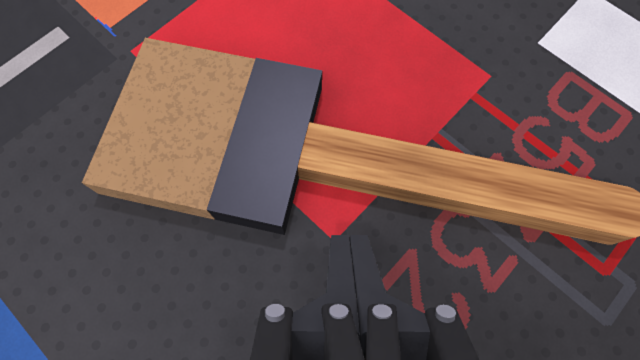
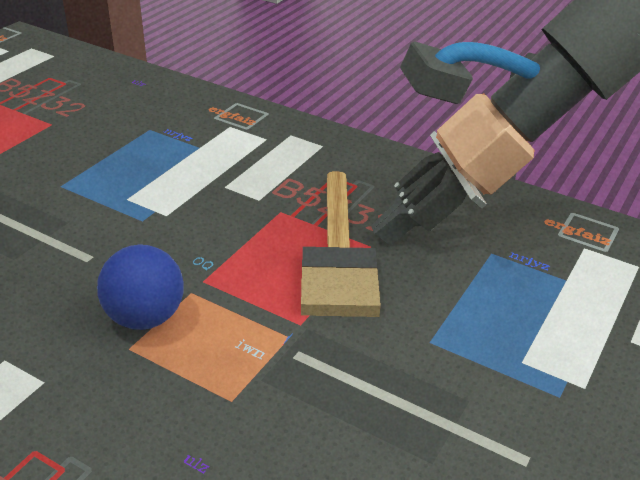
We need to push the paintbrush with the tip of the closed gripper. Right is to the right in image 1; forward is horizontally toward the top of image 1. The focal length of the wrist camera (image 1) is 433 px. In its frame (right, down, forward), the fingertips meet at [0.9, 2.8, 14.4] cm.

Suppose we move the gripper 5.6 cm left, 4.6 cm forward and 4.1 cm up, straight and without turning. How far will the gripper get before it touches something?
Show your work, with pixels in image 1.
Path of the gripper's tip: [348, 263] to [152, 74]
Height above the table: 0.8 cm to 4.9 cm
Nothing is in the way.
Answer: All the way
